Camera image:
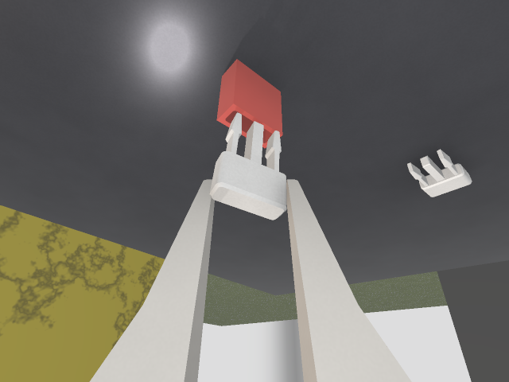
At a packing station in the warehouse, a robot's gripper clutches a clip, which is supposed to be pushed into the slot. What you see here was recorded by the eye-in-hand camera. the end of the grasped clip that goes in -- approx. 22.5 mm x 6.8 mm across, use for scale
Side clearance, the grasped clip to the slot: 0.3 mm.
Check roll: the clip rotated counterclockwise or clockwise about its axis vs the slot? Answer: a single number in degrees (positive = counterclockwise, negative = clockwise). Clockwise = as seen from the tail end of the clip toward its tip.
+13
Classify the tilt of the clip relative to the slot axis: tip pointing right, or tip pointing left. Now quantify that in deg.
Right, 3°
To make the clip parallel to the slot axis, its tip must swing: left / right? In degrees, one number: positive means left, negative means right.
+3
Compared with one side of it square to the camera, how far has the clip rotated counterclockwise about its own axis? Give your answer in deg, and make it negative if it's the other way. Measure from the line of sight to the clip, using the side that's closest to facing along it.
-24
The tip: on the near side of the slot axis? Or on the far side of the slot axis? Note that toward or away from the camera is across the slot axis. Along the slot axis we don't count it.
Near side
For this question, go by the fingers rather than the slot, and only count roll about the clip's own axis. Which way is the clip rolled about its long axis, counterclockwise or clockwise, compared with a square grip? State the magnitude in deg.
Clockwise, 27°
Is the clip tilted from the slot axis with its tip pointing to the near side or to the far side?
Far side
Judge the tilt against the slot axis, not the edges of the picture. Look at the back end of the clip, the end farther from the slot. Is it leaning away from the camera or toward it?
Toward it
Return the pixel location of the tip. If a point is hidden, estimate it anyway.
(255, 128)
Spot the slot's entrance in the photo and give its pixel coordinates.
(250, 128)
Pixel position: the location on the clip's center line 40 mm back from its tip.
(248, 203)
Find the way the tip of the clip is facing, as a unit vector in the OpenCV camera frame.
[0.07, -0.78, 0.62]
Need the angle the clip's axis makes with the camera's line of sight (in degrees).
38°
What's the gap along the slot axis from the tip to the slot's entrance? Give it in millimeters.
2.3 mm
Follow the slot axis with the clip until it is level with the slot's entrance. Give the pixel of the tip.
(255, 124)
